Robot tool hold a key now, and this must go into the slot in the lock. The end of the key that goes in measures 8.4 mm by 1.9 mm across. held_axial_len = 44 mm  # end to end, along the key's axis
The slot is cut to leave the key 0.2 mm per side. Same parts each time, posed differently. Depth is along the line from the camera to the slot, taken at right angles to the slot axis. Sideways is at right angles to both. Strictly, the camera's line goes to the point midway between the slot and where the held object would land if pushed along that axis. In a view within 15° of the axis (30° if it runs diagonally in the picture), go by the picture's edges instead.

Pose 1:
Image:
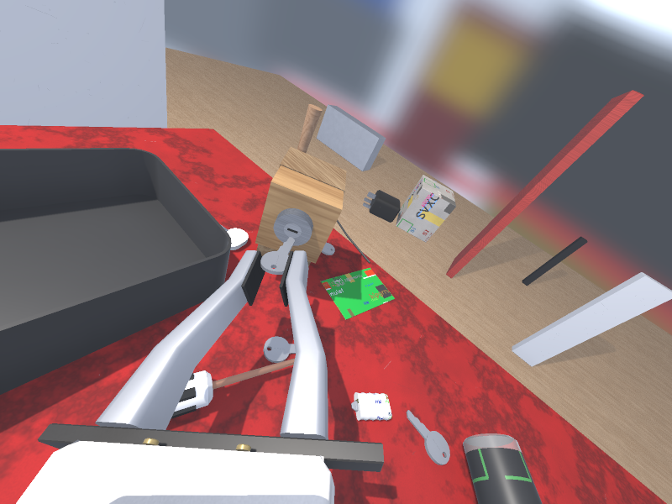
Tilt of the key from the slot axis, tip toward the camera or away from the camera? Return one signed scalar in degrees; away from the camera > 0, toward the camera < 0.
2
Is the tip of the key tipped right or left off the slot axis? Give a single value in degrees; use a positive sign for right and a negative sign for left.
7
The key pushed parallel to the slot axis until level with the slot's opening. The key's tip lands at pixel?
(291, 235)
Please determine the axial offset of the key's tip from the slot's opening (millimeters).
3.2

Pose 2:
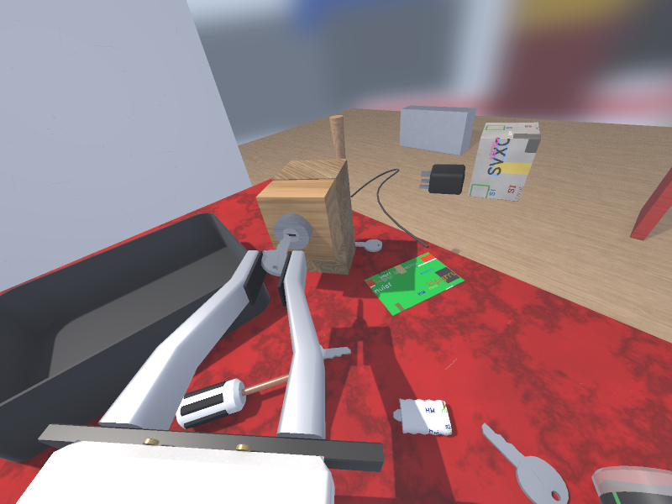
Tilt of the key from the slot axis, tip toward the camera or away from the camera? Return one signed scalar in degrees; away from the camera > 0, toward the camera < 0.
6
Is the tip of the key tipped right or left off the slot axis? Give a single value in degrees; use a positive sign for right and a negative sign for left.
-9
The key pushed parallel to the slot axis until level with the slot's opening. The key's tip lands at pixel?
(288, 232)
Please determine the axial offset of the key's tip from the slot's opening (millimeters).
3.3

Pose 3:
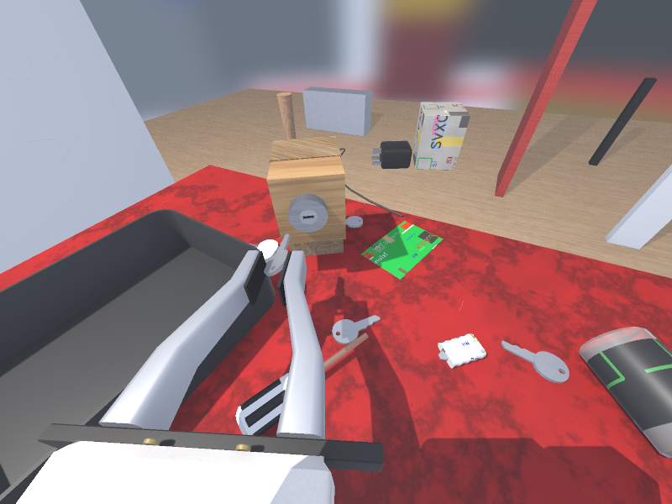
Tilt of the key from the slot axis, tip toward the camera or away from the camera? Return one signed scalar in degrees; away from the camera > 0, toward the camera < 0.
2
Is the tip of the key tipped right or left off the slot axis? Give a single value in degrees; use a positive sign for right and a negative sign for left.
10
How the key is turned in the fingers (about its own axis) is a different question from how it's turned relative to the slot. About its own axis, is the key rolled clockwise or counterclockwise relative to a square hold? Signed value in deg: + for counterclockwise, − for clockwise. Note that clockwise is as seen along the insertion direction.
32
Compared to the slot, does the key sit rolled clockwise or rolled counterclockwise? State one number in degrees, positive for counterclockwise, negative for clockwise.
32
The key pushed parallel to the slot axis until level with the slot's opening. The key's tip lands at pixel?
(287, 231)
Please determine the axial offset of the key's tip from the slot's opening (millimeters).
5.0

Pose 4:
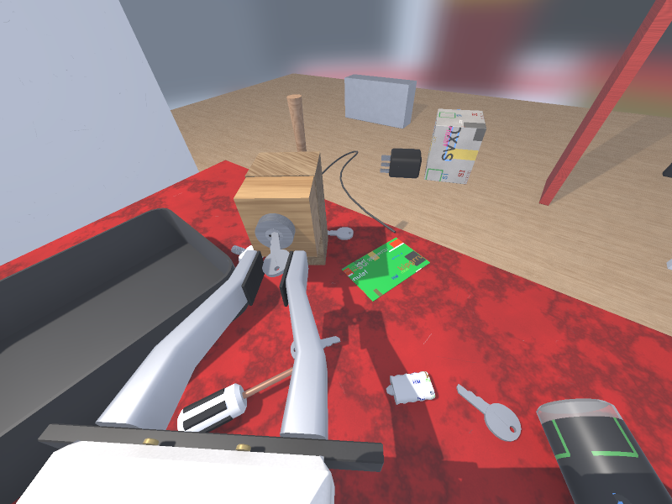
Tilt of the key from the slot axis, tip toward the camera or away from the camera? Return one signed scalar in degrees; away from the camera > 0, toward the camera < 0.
8
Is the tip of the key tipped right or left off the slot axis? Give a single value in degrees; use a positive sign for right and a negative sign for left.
-16
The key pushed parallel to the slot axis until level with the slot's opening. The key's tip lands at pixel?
(273, 232)
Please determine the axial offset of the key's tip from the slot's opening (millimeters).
0.6

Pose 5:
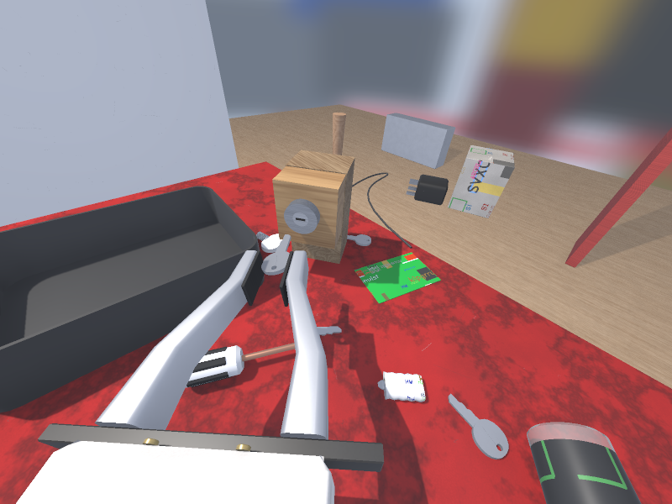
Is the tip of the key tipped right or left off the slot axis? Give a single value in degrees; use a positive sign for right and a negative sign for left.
-8
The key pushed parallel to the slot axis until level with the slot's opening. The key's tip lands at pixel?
(297, 218)
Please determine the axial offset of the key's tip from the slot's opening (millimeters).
26.4

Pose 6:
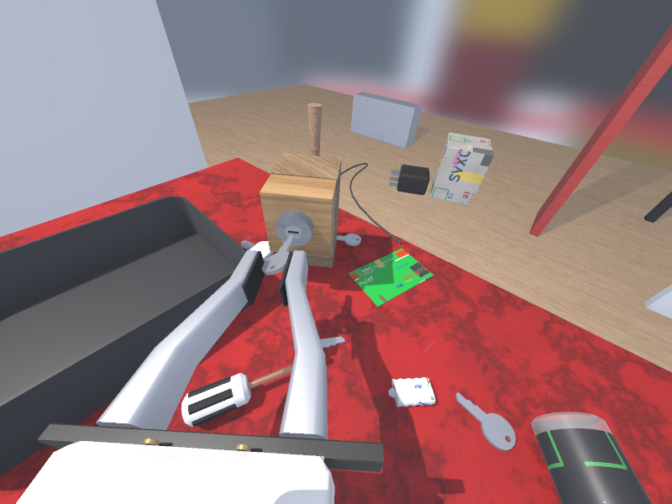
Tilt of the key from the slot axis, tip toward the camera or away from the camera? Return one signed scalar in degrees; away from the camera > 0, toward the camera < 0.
3
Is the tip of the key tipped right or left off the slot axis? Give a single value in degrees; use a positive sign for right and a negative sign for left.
5
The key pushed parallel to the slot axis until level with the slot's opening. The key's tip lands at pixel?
(293, 230)
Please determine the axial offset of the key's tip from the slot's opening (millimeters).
7.8
